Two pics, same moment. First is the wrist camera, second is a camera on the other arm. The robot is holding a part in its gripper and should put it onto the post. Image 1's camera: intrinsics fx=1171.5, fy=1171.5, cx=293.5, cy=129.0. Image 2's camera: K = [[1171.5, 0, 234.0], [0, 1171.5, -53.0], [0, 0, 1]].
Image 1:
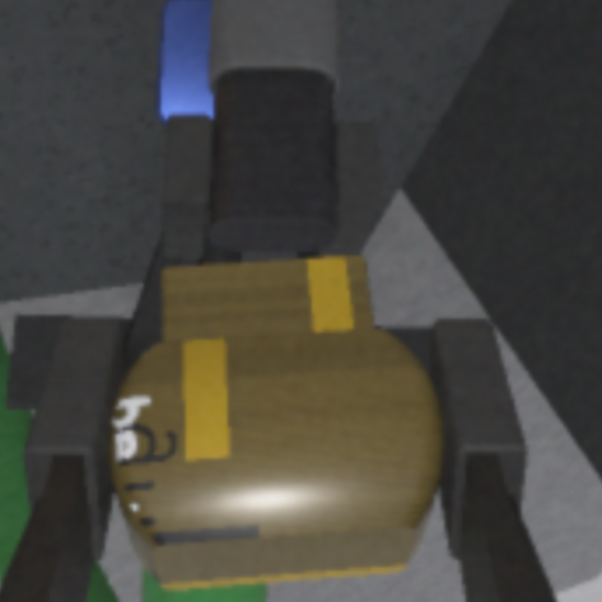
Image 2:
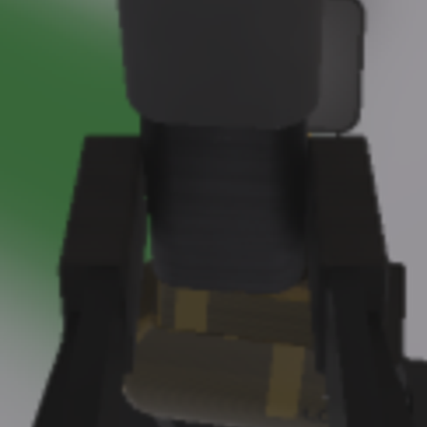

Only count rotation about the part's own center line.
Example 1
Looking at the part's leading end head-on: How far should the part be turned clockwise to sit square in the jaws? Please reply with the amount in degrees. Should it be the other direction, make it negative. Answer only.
0
